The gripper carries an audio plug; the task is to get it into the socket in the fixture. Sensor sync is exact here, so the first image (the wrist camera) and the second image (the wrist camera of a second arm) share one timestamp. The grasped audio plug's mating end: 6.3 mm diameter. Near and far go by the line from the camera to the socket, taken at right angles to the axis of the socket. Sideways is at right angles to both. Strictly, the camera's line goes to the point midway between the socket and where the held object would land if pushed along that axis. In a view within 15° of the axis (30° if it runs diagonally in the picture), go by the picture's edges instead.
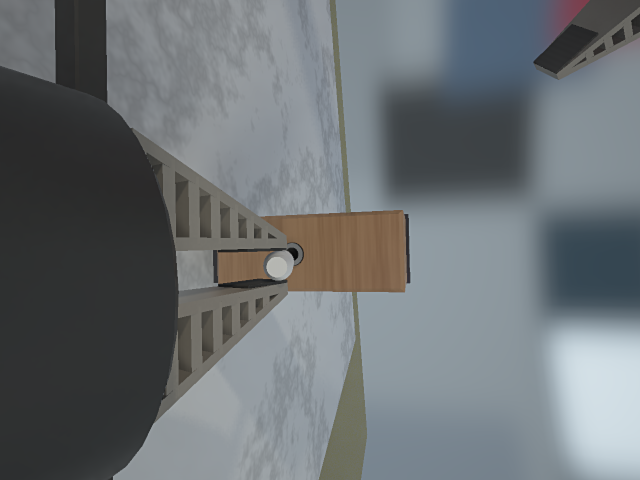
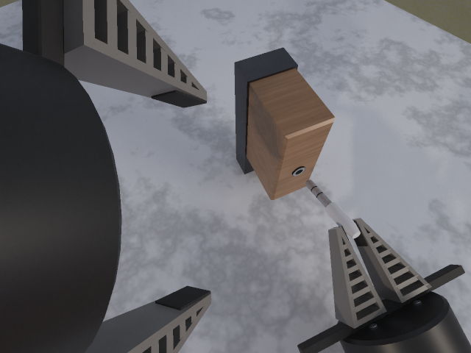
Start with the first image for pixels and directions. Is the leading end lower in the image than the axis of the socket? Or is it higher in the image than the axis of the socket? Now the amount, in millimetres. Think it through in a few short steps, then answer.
Leading end at (284, 258), socket at (291, 254)
Gap along the axis ≈ 11.2 mm
Pushed straight in, it lands at (292, 257)
Its miss has a component of 3.4 px down in the image
Scale that way ≈ 2.0 px/mm
Offset = 3.4 / 2.0 = 1.7 mm
So: 1.7 mm lower
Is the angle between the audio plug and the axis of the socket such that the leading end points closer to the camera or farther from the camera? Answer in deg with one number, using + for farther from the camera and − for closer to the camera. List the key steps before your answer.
Leading end at (284, 258)
50 mm back along its center line: (278, 265)
If it were straight, that would be at (233, 265)
The difference has a component of 42.0 px closer to the camera
At about 2.76 px/mm, that's 42.0 / 2.76 = 15.2 mm
Its back end leans asin(15.2 / 50) = 18° that way, so its leading end points farther from the camera
So: 18
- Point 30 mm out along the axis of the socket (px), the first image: (268, 256)
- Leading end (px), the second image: (307, 182)
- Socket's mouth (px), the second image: (299, 171)
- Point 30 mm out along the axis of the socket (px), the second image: (318, 202)
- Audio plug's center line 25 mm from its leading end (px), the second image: (326, 202)
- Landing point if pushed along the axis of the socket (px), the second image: (300, 171)
